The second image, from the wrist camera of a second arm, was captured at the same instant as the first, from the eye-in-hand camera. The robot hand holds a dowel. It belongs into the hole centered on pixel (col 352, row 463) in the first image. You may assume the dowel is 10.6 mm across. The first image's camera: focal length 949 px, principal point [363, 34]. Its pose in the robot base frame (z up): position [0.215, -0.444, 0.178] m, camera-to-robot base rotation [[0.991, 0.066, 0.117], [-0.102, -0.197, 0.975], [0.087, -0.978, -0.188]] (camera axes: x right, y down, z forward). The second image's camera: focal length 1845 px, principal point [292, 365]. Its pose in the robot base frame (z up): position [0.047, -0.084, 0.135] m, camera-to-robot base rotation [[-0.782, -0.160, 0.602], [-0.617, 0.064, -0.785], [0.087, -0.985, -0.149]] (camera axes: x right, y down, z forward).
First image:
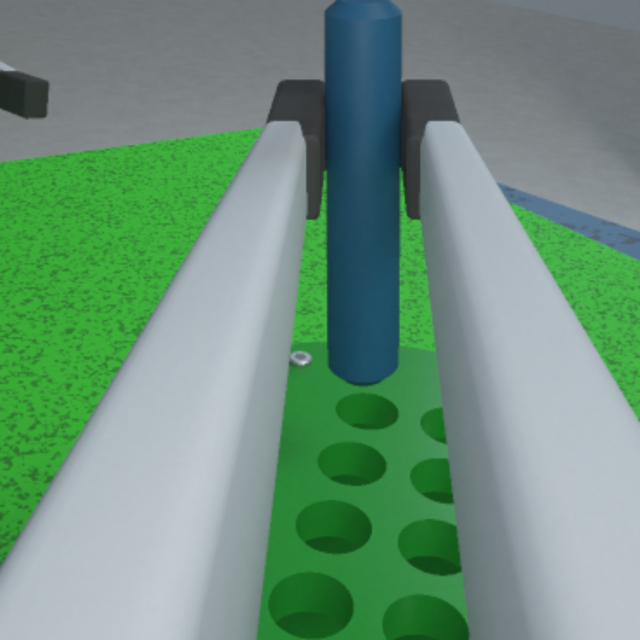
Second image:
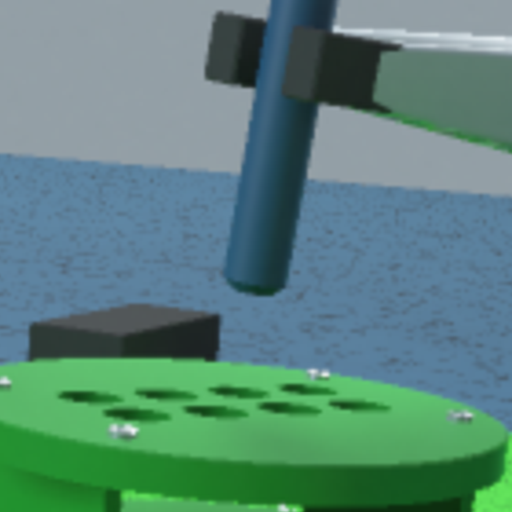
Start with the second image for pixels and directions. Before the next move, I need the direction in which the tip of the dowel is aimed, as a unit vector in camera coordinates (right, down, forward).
[-0.18, 0.97, 0.18]

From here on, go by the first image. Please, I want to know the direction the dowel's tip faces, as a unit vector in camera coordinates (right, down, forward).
[0.00, 0.97, 0.23]

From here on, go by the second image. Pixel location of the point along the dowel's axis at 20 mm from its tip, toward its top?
[274, 170]

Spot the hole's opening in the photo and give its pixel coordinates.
[215, 411]

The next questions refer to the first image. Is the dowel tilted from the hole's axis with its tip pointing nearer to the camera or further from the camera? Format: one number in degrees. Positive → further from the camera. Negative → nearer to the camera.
3

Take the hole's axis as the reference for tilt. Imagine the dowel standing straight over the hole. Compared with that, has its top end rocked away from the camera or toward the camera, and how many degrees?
Toward the camera, 3 degrees.

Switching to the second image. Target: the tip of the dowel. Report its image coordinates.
[252, 291]

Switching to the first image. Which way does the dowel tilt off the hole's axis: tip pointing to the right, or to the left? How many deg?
5° right

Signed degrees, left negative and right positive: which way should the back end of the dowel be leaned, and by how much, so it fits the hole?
+5°

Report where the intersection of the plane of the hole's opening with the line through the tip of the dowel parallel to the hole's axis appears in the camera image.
[352, 488]

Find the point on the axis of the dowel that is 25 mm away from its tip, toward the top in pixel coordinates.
[363, 216]

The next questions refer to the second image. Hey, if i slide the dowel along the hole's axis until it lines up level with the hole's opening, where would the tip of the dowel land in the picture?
[242, 409]

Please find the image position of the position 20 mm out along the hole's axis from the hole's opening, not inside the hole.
[225, 289]

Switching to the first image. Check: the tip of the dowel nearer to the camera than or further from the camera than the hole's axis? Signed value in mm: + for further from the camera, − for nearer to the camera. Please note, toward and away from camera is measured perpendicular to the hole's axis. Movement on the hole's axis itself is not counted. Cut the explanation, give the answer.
-6.2

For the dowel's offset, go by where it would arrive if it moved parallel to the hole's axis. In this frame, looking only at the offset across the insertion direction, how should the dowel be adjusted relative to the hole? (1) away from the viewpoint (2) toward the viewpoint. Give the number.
1

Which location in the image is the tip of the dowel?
[363, 372]

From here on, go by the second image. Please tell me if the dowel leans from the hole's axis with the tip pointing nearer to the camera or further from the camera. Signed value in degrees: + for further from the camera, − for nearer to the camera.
2

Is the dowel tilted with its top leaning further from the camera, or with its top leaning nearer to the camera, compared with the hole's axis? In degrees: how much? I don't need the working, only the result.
2° nearer

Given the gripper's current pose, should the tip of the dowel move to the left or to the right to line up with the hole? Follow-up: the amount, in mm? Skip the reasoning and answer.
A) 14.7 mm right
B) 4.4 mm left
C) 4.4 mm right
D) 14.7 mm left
B

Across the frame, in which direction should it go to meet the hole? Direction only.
left
